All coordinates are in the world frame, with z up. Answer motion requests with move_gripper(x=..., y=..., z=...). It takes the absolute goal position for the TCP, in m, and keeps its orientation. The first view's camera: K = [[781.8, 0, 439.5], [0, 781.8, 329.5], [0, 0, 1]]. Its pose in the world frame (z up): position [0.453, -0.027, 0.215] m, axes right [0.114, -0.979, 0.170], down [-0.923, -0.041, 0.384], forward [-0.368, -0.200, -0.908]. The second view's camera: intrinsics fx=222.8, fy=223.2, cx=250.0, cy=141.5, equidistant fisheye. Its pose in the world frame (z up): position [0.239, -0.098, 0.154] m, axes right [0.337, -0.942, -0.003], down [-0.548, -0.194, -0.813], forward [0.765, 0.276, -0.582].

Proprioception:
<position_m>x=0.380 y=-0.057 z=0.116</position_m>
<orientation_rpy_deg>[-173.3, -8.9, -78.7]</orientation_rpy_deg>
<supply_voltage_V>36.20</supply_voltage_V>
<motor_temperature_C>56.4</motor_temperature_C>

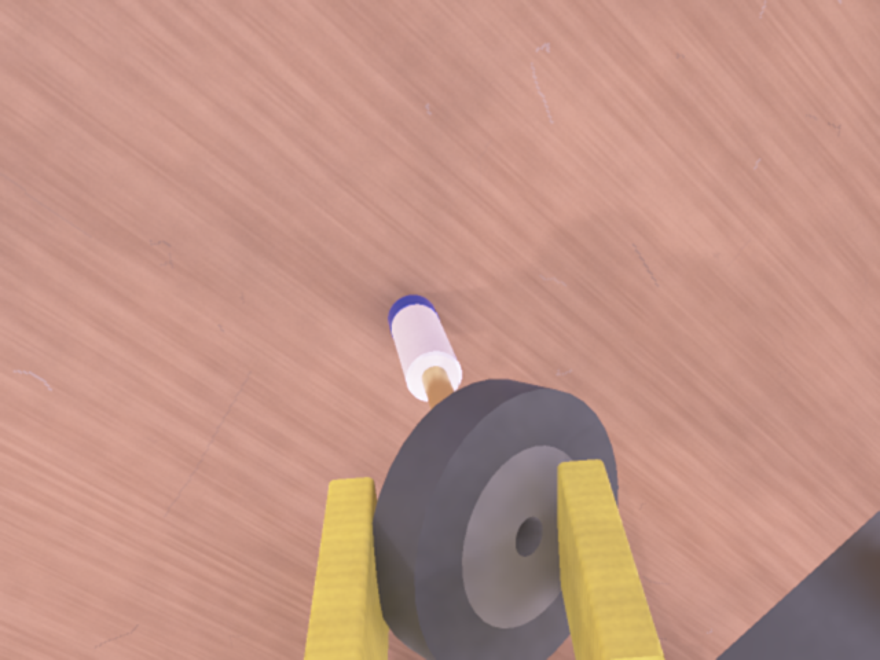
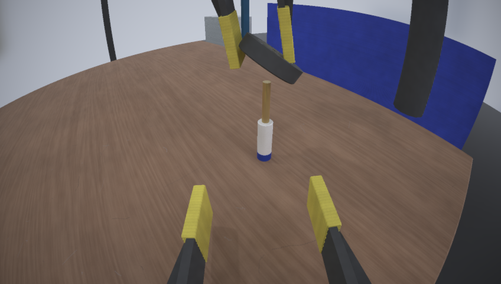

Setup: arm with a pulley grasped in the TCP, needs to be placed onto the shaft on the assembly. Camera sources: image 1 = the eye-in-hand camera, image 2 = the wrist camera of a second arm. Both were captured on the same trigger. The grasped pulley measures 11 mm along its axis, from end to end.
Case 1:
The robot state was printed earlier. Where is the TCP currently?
x=0.380 y=-0.057 z=0.116

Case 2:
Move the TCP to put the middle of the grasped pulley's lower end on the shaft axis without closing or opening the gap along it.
move_gripper(x=0.382, y=-0.057, z=0.116)
